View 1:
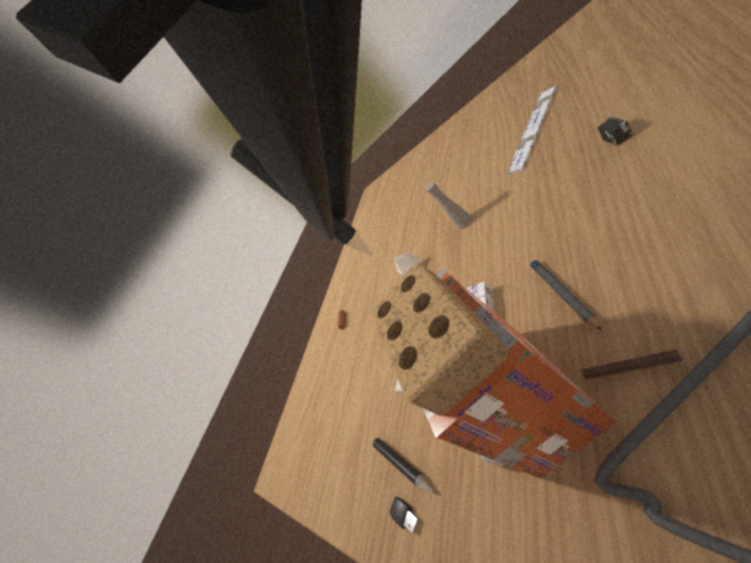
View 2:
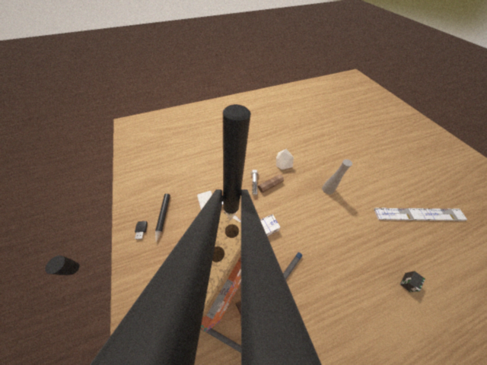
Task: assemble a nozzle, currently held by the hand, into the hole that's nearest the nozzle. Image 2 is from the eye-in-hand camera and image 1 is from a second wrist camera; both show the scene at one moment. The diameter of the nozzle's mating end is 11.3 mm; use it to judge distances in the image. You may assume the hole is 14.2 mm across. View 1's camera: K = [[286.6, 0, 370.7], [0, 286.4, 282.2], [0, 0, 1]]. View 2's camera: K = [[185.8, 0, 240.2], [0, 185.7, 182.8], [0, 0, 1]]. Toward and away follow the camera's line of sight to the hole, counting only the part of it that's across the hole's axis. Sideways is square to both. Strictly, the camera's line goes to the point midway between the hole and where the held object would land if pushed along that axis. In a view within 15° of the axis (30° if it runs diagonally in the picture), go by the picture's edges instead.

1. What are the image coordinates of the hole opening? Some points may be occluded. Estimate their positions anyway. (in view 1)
[407, 283]
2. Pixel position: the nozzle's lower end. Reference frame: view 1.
[372, 254]
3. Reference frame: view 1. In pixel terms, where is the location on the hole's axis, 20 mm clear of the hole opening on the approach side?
[387, 268]
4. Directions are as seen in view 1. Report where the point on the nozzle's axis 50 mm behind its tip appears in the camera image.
[307, 203]
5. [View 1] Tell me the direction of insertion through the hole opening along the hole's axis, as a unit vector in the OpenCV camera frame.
[0.73, 0.50, 0.46]
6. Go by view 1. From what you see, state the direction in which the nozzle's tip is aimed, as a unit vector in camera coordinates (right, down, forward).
[0.75, 0.56, 0.36]
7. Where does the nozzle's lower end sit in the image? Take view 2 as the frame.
[230, 219]
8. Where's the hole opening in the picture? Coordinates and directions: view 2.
[231, 230]
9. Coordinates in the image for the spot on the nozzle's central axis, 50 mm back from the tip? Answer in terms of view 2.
[232, 179]
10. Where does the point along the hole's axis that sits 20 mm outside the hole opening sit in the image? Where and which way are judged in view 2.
[231, 223]
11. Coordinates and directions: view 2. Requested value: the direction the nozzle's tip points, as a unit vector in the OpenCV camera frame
[-0.07, 0.63, 0.77]
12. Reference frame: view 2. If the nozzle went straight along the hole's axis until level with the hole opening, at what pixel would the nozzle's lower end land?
[232, 234]
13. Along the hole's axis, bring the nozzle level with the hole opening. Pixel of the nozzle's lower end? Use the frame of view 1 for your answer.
[410, 283]
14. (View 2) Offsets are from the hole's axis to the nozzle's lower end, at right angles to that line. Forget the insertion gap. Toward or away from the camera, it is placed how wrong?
Too much toward the camera
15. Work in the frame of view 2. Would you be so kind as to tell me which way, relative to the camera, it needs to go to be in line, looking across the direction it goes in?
Away from the camera
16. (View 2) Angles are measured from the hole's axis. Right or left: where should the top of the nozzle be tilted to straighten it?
left
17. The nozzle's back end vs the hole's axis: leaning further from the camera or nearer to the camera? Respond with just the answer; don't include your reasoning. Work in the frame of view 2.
further
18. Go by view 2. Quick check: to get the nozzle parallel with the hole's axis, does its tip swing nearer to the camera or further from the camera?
further
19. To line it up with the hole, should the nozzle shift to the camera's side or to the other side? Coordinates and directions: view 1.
the other side
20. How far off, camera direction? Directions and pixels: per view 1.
3 mm too close to the camera.
